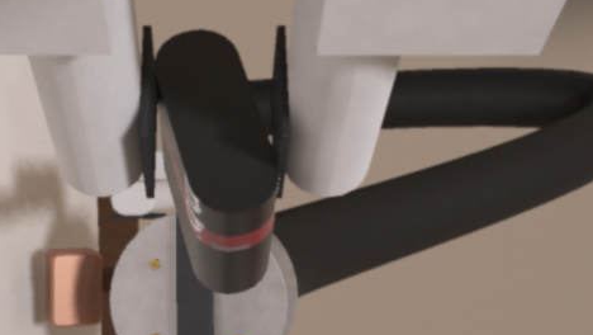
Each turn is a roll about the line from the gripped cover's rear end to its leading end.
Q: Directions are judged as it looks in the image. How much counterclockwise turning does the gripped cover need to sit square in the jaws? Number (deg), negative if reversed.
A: -16
